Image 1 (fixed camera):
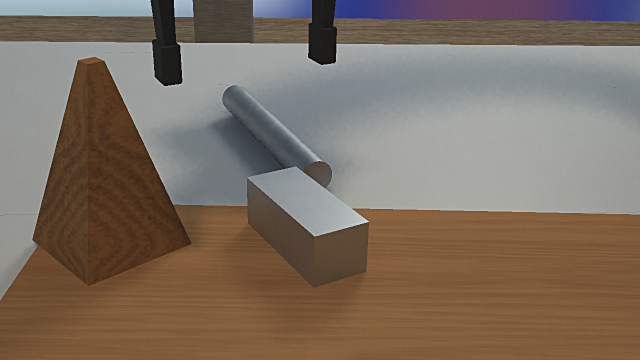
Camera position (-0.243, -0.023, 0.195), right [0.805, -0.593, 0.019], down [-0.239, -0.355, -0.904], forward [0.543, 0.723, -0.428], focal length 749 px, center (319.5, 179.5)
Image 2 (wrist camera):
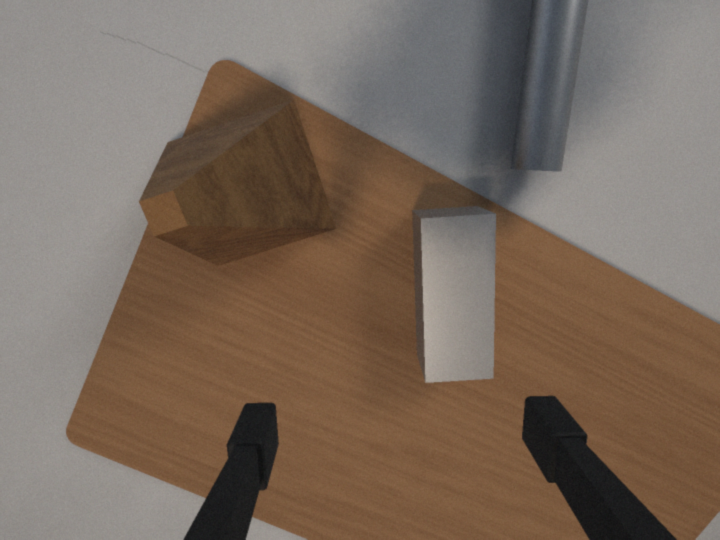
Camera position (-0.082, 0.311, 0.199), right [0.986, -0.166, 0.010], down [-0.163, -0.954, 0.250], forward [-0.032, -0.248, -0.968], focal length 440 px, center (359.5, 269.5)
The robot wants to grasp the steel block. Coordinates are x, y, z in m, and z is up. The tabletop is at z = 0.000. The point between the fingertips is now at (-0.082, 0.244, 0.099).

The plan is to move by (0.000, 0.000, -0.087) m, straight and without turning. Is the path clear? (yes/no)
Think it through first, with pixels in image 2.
Path of the gripper's tip: (400, 421) to (381, 308)
Height above the table: 0.099 m to 0.012 m
After 0.072 m, a finger hits the steel block at (460, 332).
Answer: no
